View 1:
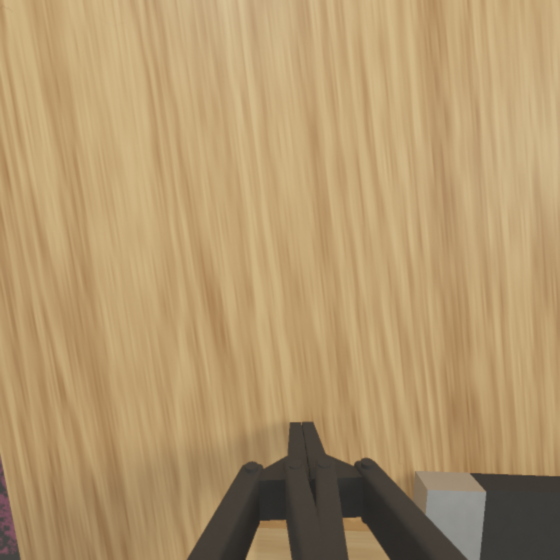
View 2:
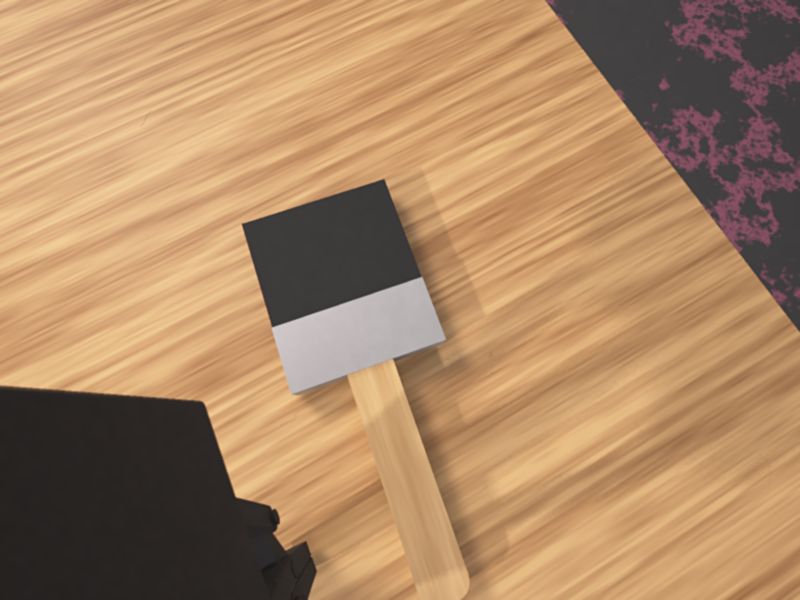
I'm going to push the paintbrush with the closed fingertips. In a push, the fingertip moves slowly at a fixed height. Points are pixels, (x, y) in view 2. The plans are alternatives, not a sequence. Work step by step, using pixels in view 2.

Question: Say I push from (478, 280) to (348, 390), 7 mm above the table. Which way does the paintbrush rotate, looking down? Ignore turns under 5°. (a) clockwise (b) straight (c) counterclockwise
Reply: Center of mass: (362, 342)
Looking along the push, its line passes 11 mm left of the center of mass.
Pushing on the left turns it clockwise.
Answer: a

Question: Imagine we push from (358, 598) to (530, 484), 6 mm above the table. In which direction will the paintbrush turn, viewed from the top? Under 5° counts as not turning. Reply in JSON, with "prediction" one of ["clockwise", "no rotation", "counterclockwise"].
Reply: Center of mass: (362, 342)
Looking along the push, its line passes 77 mm right of the center of mass.
Pushing on the right turns it counterclockwise.
Answer: {"prediction": "counterclockwise"}

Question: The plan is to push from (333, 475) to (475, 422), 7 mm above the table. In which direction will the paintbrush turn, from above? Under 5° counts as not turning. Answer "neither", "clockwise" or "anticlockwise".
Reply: Center of mass: (362, 342)
Looking along the push, its line passes 43 mm right of the center of mass.
Pushing on the right turns it counterclockwise.
Answer: anticlockwise

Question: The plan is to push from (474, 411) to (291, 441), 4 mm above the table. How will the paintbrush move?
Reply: Center of mass: (362, 342)
Looking along the push, its line passes 32 mm left of the center of mass.
Pushing on the left turns it clockwise.
Answer: It slides, and turns clockwise by about 40° (seen from above).

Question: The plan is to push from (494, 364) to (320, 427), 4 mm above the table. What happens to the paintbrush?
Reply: Center of mass: (362, 342)
Looking along the push, its line passes 25 mm left of the center of mass.
Pushing on the left turns it clockwise.
Answer: It slides, and turns clockwise by about 30° (seen from above).

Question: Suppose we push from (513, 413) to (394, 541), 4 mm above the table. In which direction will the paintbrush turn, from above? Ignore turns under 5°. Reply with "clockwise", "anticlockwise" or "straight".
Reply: Center of mass: (362, 342)
Looking along the push, its line passes 60 mm left of the center of mass.
Pushing on the left turns it clockwise.
Answer: clockwise
